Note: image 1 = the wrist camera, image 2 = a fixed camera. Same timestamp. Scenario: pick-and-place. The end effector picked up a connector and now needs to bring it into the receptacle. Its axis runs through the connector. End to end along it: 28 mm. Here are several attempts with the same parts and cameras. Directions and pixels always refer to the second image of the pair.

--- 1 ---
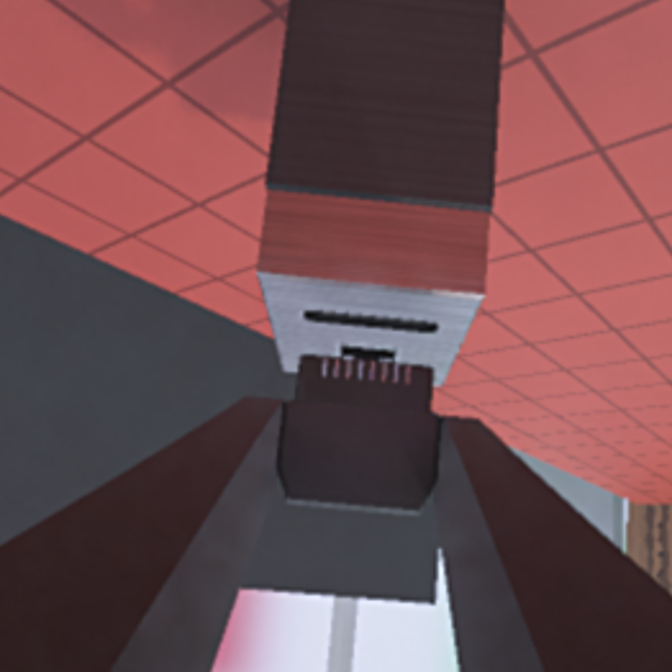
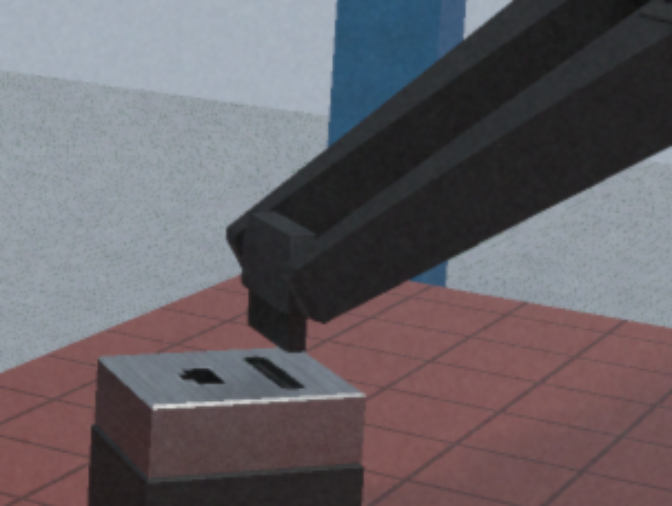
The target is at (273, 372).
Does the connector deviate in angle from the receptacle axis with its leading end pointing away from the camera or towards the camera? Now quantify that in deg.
0.0°
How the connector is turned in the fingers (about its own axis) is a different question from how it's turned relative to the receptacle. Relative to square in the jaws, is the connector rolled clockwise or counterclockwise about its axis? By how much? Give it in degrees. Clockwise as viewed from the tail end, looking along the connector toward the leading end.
0.0°
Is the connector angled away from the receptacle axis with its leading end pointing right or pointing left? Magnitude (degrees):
0.0°
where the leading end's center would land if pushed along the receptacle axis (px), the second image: (273, 372)
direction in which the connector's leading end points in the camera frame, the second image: [-0.06, 0.99, 0.10]

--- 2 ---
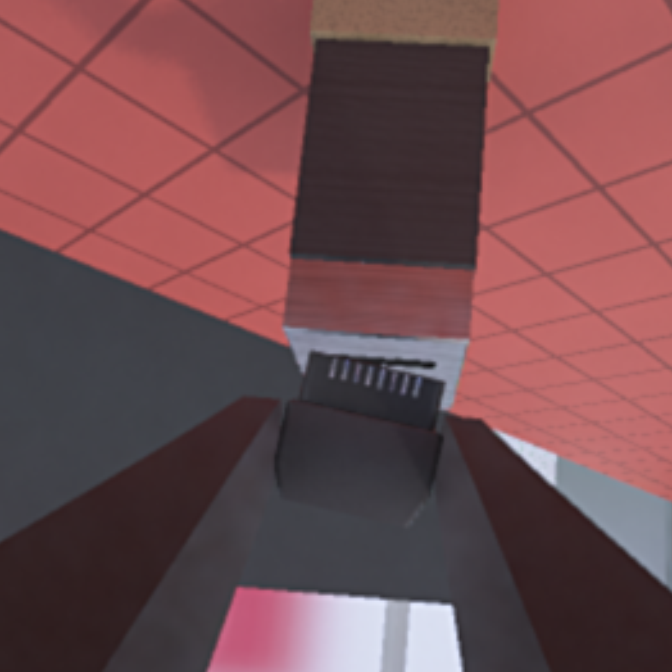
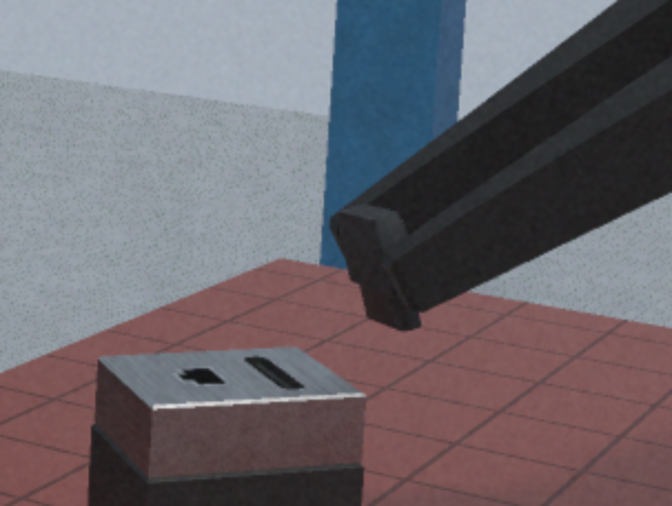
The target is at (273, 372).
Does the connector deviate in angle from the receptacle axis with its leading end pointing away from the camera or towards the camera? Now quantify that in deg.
1.7° towards
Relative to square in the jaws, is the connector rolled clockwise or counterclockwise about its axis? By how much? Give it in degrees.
1.0° counterclockwise
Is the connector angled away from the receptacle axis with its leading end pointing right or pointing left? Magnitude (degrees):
16.8° right
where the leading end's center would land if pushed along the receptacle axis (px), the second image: (390, 368)
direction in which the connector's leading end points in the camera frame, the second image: [0.23, 0.97, 0.04]

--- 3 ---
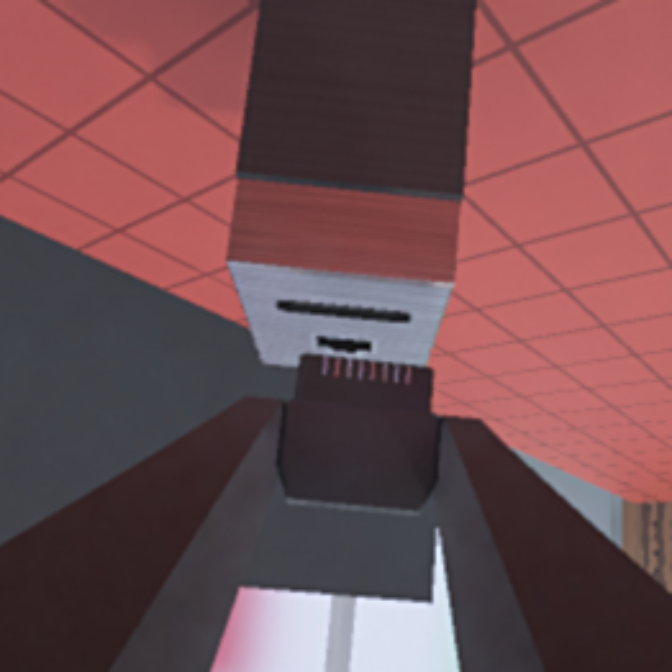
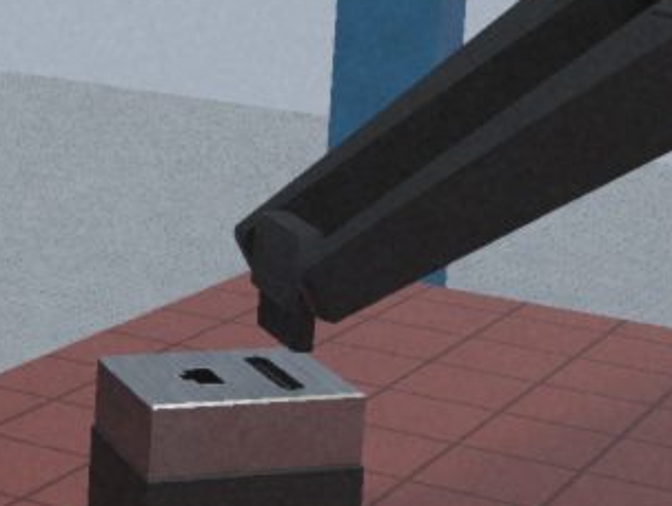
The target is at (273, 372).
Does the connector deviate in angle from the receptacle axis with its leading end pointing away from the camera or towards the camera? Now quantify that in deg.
0.0°
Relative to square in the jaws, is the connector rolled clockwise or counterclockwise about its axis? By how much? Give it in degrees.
2.2° clockwise
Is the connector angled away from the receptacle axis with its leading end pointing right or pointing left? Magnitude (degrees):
0.0°
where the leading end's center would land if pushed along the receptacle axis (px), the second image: (281, 379)
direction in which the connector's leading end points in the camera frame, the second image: [-0.06, 0.99, 0.10]

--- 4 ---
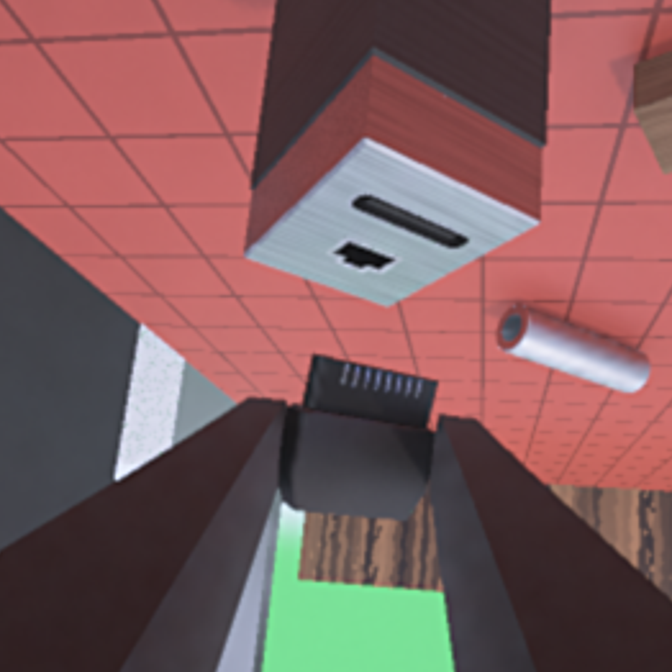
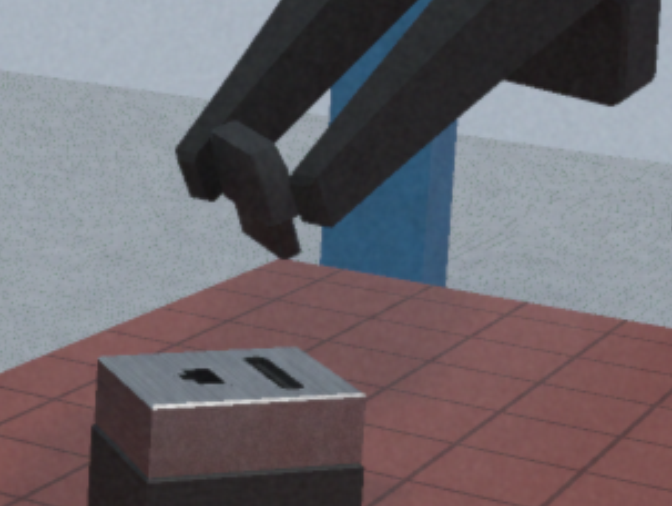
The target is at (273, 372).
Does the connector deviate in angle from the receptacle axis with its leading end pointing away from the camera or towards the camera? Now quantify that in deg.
12.1° away
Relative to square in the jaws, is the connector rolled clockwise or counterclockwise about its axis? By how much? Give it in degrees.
28.1° clockwise
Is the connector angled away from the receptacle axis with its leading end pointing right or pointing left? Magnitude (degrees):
17.7° right
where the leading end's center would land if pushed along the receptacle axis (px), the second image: (263, 367)
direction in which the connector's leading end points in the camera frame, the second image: [0.26, 0.93, 0.28]

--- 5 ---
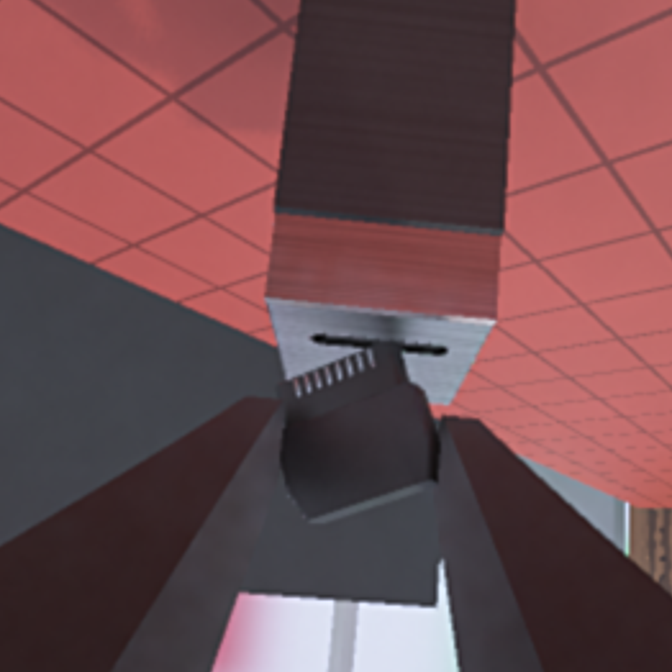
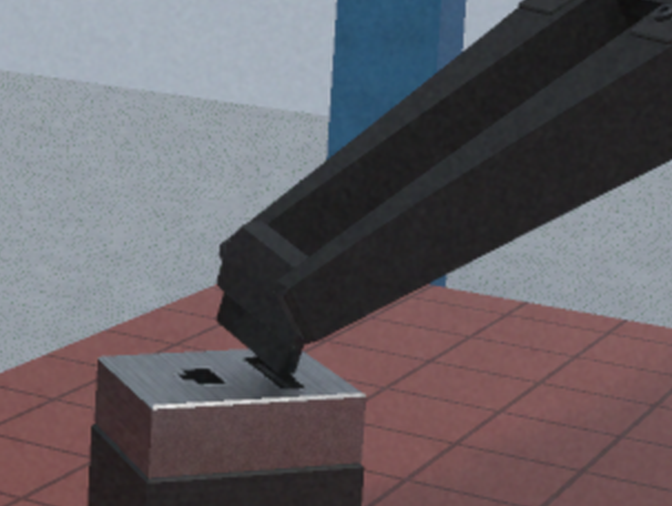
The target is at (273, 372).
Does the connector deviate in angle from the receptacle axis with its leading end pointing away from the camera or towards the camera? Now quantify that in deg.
16.4° away
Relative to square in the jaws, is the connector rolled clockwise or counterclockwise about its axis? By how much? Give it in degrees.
23.6° counterclockwise
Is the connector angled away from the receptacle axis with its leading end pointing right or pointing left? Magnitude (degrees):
11.5° left
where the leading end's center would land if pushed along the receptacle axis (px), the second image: (253, 363)
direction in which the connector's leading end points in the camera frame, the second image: [-0.24, 0.89, 0.38]
